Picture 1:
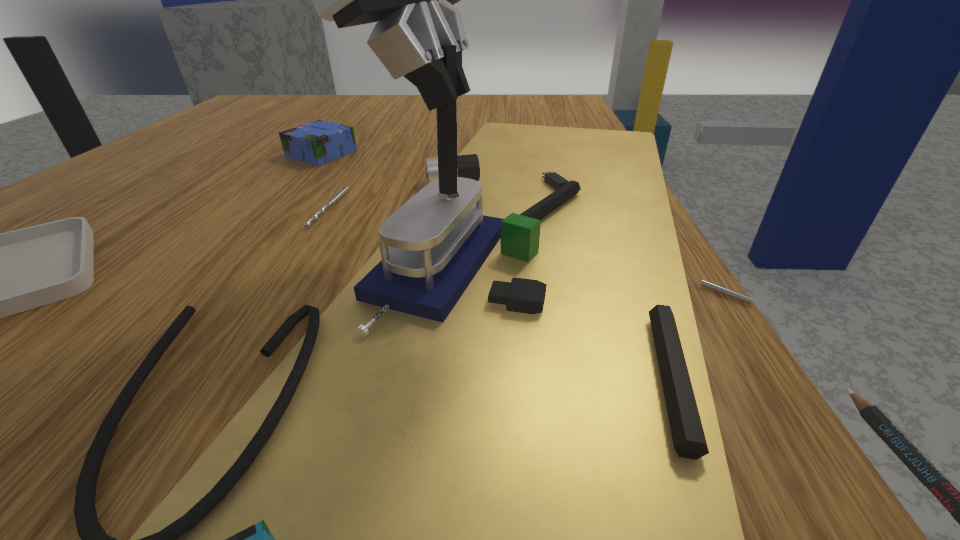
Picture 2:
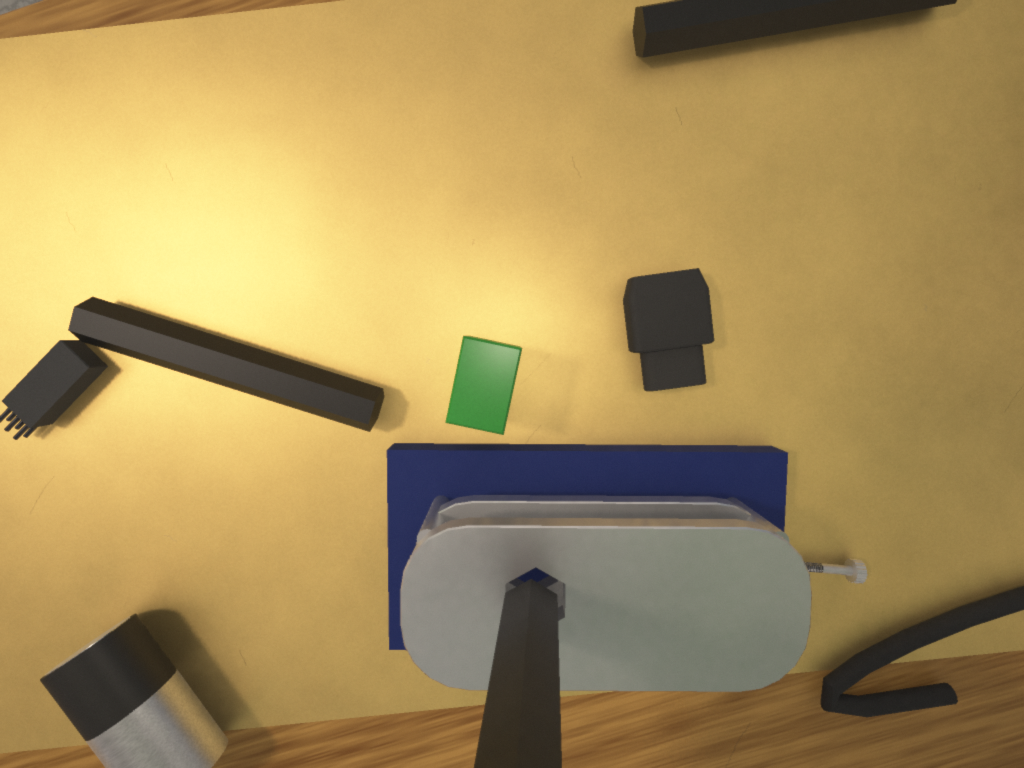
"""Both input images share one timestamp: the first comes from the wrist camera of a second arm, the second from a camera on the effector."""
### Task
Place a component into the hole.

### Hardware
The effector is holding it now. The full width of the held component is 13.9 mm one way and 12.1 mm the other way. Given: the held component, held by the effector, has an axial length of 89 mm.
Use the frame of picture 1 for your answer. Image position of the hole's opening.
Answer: [448, 194]

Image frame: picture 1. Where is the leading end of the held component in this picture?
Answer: [447, 191]

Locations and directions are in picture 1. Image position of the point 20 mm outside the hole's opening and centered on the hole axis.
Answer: [446, 167]

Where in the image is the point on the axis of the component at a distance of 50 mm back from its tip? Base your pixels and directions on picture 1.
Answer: [446, 115]

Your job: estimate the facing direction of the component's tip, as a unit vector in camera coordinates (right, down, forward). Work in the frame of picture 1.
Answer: [-0.02, 0.86, 0.51]

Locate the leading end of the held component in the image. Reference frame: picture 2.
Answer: [531, 608]

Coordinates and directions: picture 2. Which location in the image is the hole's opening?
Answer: [535, 600]

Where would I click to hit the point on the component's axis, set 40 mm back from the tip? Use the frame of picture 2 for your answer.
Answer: [522, 728]

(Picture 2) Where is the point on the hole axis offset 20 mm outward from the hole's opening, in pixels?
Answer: [540, 648]

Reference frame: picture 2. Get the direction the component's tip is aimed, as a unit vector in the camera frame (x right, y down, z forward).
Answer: [0.08, -0.07, 0.99]

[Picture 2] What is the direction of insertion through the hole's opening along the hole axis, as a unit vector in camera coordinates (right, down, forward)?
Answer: [0.00, -0.08, 1.00]

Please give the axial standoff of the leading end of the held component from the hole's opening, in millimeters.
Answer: 2.1 mm

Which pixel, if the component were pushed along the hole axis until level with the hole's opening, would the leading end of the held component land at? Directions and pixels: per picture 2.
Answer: [530, 603]

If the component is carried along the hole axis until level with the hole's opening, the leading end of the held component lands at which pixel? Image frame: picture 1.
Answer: [448, 194]

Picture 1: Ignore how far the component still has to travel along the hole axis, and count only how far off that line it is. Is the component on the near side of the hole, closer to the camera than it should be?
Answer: No

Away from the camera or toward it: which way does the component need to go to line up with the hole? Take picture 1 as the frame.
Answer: toward

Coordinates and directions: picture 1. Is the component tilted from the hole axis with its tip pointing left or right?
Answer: Left

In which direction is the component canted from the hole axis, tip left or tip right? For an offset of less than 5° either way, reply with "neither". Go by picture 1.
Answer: neither

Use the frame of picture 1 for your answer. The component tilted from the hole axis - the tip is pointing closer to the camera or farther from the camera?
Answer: Closer

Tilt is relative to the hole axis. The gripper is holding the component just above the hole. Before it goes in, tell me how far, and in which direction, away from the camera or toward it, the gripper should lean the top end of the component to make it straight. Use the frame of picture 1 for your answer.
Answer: 3.7 degrees, toward the camera
